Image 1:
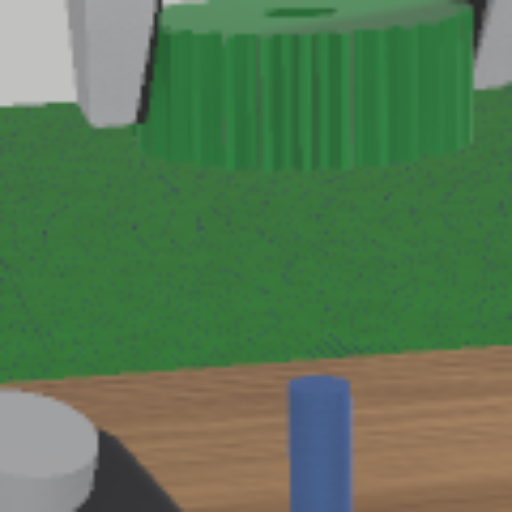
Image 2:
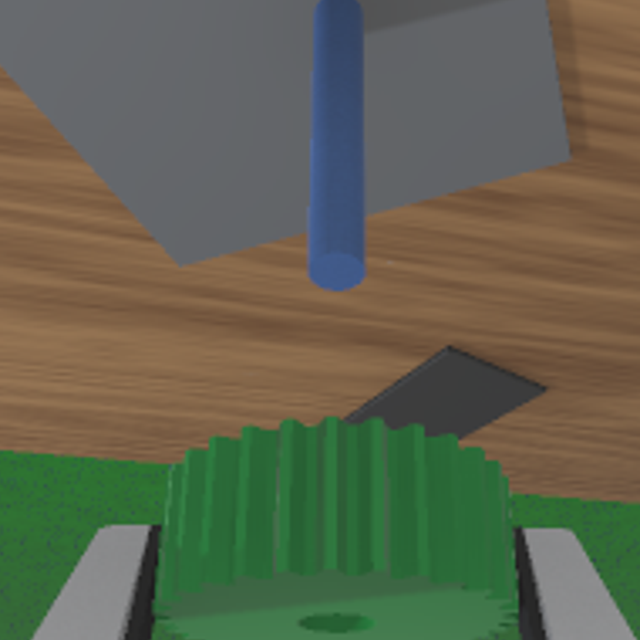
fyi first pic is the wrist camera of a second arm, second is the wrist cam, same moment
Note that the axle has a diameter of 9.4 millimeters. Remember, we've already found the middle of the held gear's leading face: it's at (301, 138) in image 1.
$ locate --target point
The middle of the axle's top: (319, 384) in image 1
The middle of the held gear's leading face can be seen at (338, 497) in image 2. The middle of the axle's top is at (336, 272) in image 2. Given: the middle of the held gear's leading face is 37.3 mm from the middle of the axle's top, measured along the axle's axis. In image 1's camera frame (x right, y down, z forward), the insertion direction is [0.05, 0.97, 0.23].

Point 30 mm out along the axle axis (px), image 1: (317, 191)
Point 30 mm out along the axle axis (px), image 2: (335, 439)
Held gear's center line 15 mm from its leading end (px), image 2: (337, 595)
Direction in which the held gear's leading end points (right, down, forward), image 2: [0.00, -0.93, 0.38]
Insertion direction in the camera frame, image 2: [0.00, -0.93, 0.38]
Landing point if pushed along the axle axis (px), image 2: (339, 289)
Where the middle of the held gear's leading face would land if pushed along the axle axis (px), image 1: (304, 377)
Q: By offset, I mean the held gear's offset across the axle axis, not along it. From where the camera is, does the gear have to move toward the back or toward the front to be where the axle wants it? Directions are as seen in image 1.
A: front
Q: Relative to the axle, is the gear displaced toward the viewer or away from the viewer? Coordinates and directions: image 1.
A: Away from the viewer
